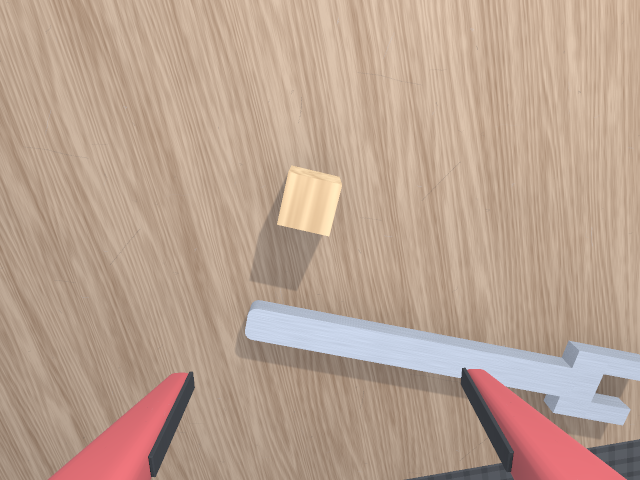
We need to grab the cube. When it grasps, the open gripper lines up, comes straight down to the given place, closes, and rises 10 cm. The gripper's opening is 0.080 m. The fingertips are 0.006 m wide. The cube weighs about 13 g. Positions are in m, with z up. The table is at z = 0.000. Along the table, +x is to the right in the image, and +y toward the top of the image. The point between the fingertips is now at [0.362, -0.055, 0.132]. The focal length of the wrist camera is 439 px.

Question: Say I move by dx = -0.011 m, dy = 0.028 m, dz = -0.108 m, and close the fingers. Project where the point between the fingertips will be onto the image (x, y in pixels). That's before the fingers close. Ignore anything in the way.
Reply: [301, 207]

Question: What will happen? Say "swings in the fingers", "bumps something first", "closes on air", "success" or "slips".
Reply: success
